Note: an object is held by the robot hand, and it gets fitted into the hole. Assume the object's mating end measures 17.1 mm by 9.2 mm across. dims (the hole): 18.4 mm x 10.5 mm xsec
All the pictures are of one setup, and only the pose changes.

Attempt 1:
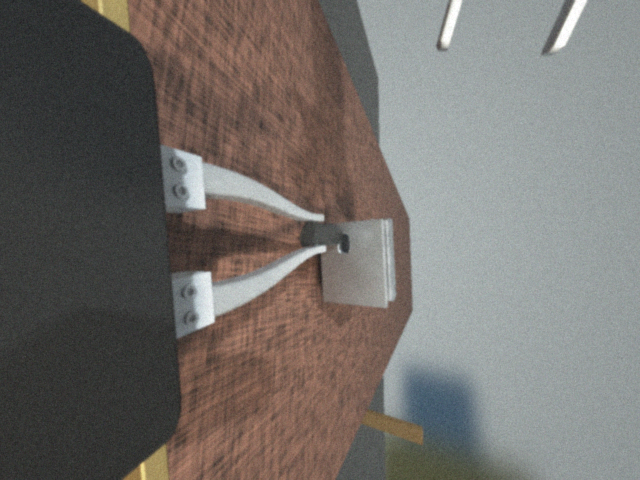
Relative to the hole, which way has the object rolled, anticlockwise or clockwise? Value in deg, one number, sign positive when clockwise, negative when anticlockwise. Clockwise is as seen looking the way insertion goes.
24
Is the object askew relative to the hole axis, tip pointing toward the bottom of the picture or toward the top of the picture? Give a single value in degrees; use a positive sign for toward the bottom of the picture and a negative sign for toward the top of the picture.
3
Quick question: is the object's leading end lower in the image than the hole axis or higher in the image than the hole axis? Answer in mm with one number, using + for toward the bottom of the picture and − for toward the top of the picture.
-7

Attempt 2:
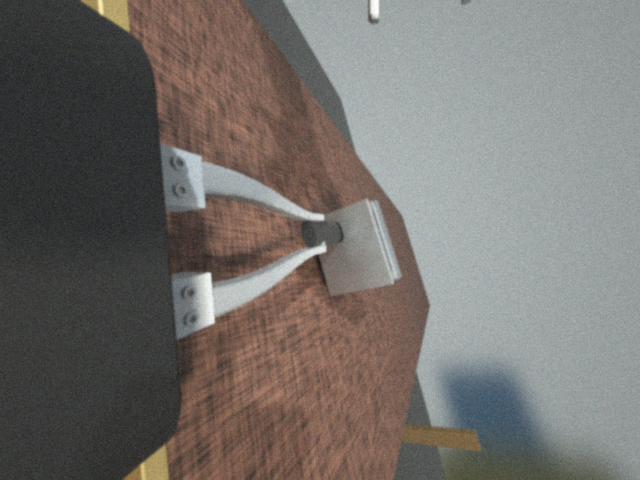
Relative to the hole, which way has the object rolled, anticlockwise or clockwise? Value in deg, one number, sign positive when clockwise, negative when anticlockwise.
0
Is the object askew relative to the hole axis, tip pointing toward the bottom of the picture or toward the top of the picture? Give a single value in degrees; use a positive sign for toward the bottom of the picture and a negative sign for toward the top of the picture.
0
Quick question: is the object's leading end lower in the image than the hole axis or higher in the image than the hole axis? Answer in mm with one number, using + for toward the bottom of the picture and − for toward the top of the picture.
0

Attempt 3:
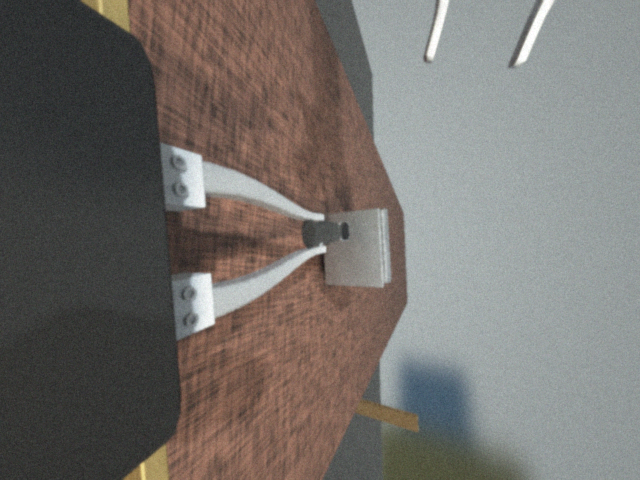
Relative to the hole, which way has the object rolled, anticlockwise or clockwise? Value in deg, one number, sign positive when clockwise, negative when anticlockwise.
0
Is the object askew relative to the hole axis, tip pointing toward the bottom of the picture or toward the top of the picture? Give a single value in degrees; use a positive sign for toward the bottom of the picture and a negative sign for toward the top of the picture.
0
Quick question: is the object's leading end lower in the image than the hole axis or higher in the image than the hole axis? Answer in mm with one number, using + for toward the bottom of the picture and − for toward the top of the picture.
0

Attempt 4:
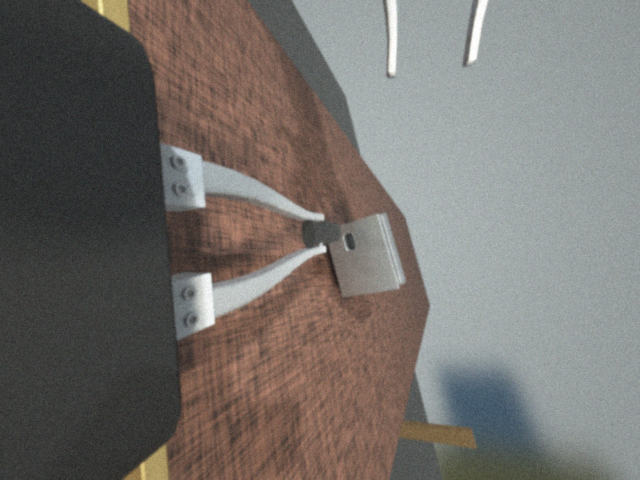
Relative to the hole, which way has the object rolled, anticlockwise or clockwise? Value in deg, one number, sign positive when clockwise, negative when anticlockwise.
13
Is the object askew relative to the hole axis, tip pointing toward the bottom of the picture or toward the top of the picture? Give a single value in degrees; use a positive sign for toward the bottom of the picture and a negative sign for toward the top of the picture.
0
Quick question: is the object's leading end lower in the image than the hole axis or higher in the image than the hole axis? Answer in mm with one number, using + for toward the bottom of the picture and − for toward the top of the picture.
-11
